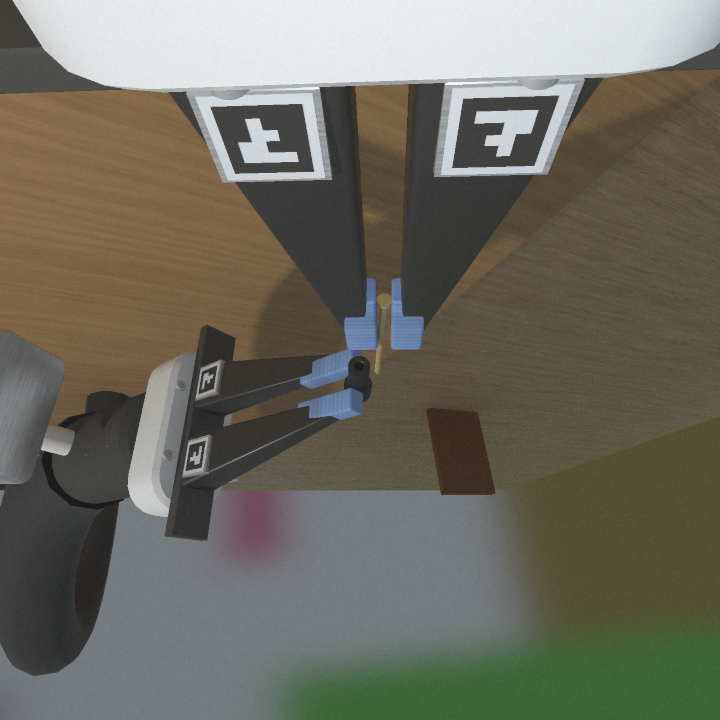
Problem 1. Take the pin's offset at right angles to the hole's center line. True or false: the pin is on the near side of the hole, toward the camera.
True
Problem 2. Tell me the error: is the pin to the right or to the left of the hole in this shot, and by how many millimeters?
To the right, 6.4 millimeters
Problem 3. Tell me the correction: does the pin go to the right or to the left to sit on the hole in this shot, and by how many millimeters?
To the left, 6.4 millimeters
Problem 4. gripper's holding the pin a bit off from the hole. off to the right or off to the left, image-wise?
to the right
